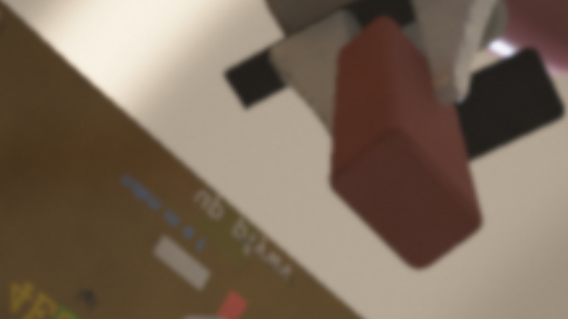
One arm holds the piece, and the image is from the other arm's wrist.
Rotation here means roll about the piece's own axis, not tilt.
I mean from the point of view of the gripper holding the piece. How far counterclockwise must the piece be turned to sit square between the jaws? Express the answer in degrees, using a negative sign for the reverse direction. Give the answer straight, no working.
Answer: 13
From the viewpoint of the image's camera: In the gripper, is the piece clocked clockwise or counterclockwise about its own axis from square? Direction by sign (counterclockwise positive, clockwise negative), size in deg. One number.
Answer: 13
